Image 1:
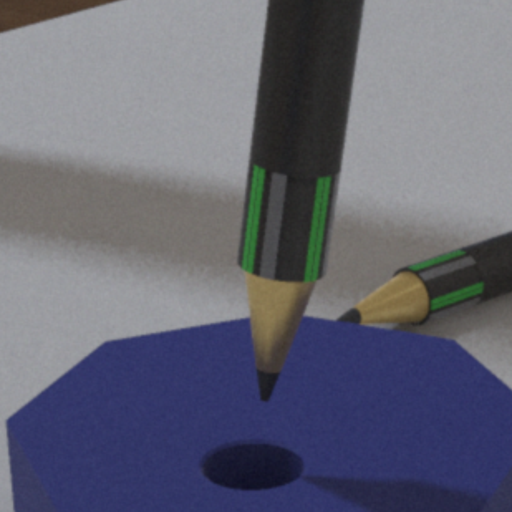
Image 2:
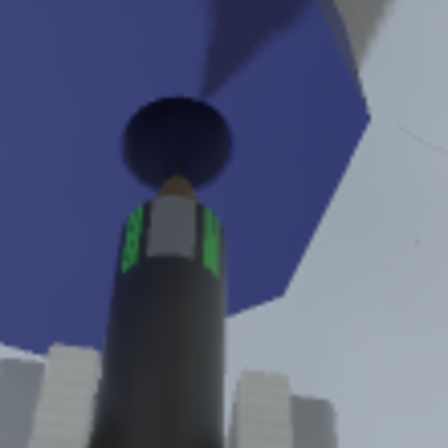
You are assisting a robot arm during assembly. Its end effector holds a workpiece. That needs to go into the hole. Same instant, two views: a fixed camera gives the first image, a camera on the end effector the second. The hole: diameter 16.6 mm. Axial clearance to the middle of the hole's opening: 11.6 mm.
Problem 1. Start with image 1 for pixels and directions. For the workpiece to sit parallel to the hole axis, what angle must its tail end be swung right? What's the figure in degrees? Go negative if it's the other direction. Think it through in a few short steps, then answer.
Leading end at (264,400)
50 mm back along its center line: (304,95)
If it were straight, that would be at (258,97)
The difference has a component of 46.2 px right
At about 6.71 px/mm, that's 46.2 / 6.71 = 6.9 mm
Its tail end leans asin(6.9 / 50) = 8° that way, so its leading end points left
Final answer: -8
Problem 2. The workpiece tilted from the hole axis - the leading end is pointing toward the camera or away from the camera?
toward
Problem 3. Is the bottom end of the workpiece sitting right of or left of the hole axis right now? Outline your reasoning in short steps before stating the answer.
Leading end at (264,400), hole at (253,464)
Gap along the axis ≈ 11.6 mm
Pushed straight in, it lands at (266,463)
Its miss has a component of 12.6 px right
Scale that way ≈ 6.14 px/mm
Offset = 12.6 / 6.14 = 2.1 mm
Final answer: right
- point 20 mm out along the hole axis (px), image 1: (250,352)
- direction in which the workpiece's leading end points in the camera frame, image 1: [-0.13, 0.91, 0.38]
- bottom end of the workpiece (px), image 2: (178,174)
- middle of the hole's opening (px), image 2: (177,145)
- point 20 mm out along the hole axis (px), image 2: (181,217)
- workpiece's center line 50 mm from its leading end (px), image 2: (164,349)
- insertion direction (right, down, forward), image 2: [0.03, -0.57, 0.82]
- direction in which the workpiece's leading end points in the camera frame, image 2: [0.09, -0.45, 0.89]
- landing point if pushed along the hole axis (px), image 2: (176,134)
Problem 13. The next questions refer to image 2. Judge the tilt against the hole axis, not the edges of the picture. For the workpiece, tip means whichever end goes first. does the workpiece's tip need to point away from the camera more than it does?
no
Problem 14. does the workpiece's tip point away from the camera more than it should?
yes
